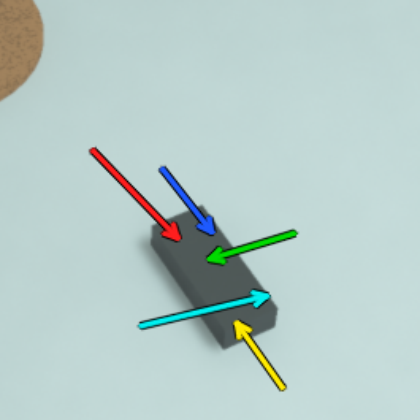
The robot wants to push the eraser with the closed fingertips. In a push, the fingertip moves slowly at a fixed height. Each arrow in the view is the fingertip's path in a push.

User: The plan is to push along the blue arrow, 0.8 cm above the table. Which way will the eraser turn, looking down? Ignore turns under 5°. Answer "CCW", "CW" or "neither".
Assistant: CW

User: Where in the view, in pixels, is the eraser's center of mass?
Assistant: (212, 275)

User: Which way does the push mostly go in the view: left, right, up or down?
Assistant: down
